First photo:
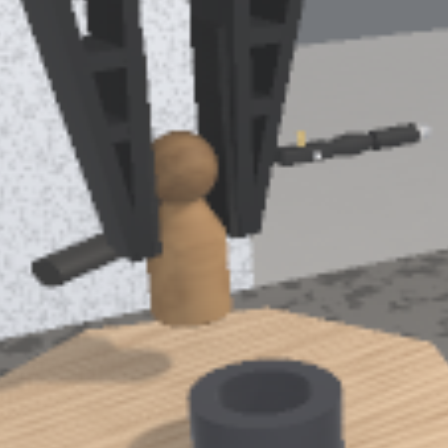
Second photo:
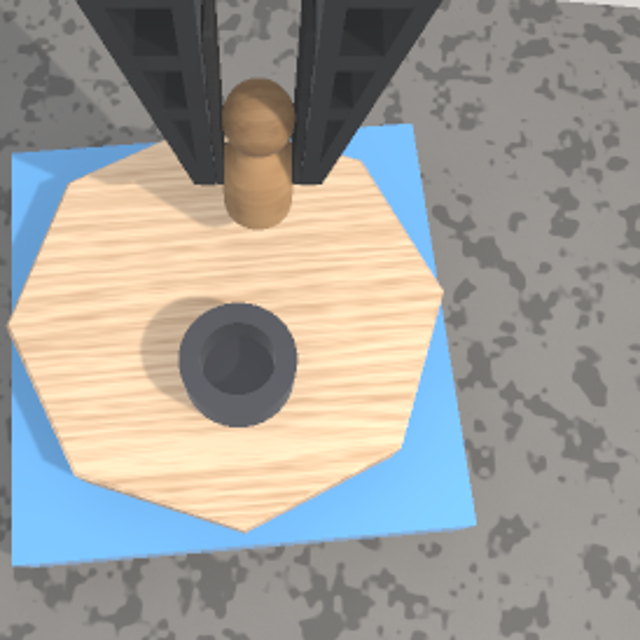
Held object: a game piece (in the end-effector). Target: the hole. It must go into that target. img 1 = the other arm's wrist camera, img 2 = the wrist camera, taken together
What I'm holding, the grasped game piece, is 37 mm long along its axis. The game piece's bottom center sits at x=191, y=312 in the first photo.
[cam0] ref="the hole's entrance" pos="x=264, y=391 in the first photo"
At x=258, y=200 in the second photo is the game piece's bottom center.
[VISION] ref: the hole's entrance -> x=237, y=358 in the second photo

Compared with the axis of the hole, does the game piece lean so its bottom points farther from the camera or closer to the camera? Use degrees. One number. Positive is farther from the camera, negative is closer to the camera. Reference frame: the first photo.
0.0
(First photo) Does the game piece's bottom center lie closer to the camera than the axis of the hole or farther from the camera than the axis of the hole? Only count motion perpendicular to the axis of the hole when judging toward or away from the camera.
farther
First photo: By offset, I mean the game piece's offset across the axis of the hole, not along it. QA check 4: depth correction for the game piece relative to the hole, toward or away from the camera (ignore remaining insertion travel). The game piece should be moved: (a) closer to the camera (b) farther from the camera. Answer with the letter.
a
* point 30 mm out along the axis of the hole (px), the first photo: x=254, y=224
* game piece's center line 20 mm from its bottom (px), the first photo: x=183, y=215
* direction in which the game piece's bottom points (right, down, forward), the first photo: [0.05, 0.92, 0.40]
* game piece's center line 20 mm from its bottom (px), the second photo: x=258, y=148
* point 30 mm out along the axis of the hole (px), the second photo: x=233, y=305
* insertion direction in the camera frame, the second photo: [0.00, 0.24, 0.97]
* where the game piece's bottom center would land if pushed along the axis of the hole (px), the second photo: x=258, y=200
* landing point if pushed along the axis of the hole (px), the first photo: x=191, y=313
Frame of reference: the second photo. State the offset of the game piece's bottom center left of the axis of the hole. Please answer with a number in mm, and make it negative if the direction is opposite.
-5.5
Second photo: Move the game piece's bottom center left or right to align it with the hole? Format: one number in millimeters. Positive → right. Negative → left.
-5.5
